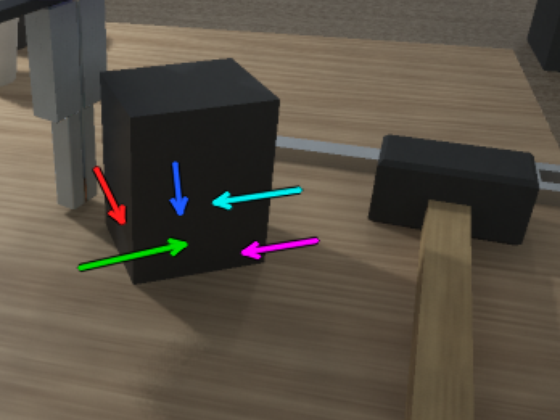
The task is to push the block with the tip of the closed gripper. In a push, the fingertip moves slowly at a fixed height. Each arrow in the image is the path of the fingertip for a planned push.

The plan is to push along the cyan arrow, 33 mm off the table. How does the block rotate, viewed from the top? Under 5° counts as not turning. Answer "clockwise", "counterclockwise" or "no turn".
clockwise
